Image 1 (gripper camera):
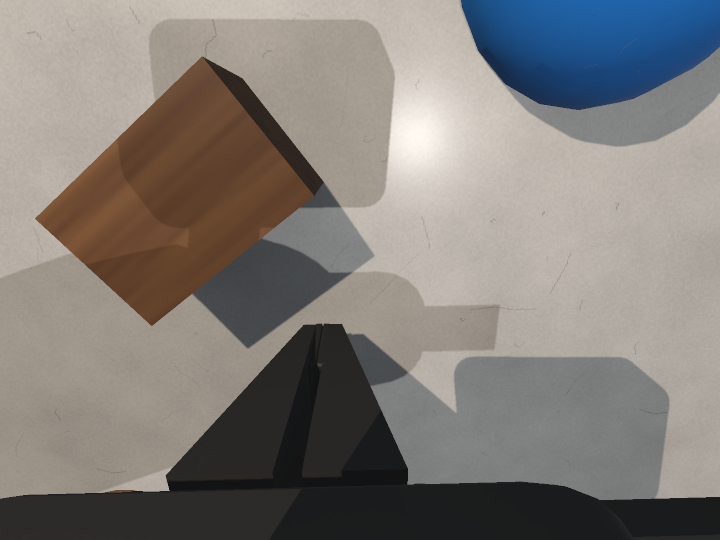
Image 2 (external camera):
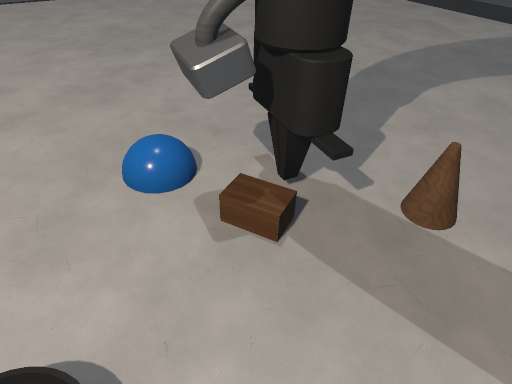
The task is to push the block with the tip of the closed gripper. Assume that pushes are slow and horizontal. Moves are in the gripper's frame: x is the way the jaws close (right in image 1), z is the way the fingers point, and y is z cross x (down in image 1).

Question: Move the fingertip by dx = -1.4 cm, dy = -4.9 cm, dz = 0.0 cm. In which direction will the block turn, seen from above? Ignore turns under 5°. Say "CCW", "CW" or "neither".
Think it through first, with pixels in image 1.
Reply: The push goes from (324, 344) to (258, 172).
In image 1, it goes mostly up.
The center of mass is at (198, 197). Projected to the push's height, it's at (202, 196).
The push's line passes right of the center of mass.
Pushing up, right of the center of mass, turns it counterclockwise.
Answer: CCW

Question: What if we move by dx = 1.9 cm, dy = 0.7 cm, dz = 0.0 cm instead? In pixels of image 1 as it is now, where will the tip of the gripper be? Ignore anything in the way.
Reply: (389, 363)
